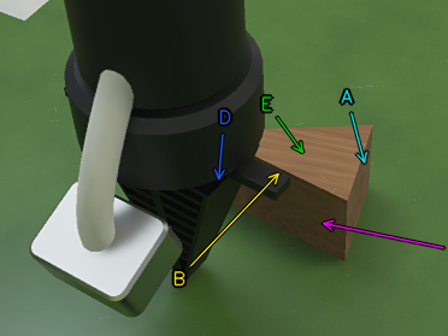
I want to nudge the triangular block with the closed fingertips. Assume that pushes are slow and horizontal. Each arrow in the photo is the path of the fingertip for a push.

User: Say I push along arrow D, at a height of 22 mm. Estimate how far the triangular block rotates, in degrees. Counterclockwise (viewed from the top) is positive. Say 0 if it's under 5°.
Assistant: 27
